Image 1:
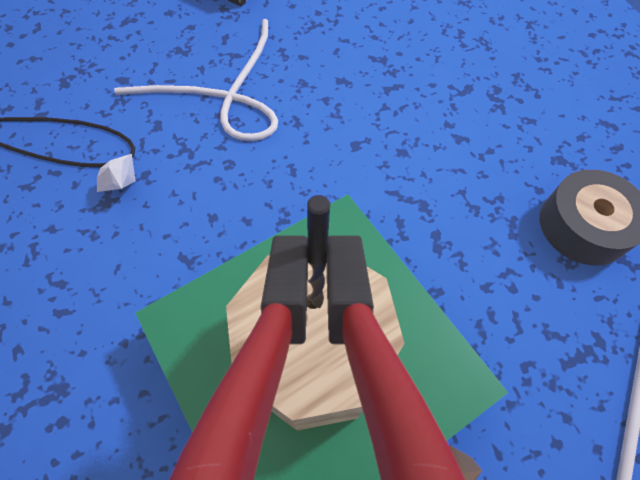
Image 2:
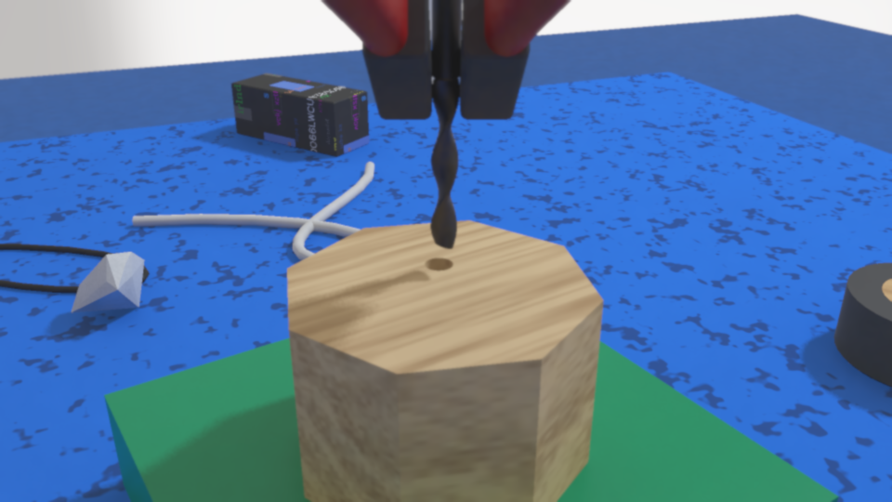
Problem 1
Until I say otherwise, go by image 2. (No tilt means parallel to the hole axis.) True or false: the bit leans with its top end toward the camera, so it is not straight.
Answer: False
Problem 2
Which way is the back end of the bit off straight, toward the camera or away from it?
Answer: Away from the camera, by 2.5°.
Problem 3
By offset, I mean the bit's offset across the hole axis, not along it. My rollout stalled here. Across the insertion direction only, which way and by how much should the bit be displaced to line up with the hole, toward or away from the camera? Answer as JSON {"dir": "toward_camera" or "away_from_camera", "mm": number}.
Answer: {"dir": "away_from_camera", "mm": 2.3}
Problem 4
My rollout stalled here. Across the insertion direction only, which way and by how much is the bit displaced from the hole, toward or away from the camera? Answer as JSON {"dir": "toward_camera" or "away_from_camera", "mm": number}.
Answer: {"dir": "toward_camera", "mm": 2.3}
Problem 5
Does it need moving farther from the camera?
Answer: Yes.
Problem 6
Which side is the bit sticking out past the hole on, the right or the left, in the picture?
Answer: right
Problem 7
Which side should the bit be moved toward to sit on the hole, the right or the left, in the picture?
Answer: left
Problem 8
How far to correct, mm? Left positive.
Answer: 1.0 mm
